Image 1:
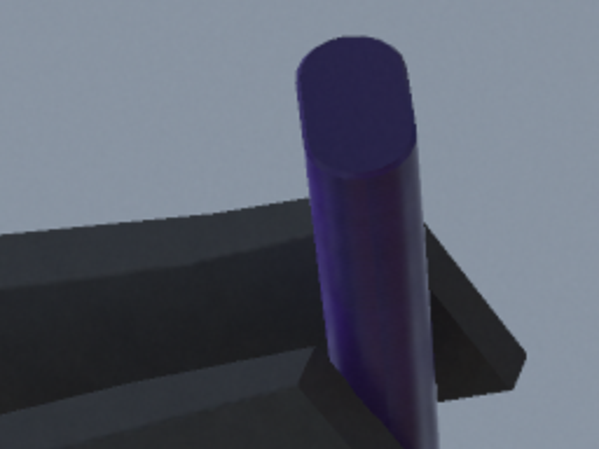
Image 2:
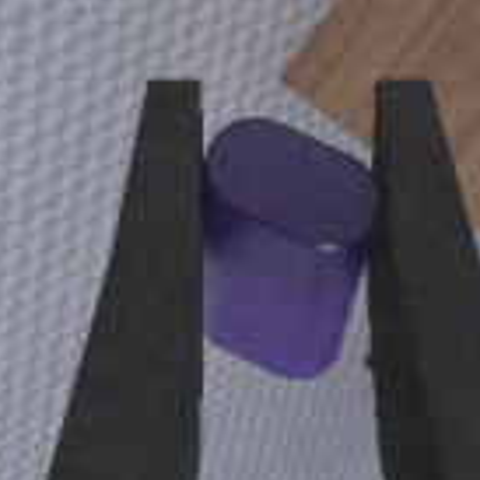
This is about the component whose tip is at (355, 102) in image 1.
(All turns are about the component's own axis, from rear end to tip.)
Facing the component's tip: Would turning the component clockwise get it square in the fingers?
Yes
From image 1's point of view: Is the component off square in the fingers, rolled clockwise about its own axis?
No
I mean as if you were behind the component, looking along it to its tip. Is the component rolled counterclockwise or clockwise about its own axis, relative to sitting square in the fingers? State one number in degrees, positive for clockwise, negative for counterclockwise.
26
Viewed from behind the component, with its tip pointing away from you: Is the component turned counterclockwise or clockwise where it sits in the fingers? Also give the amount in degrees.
26° clockwise
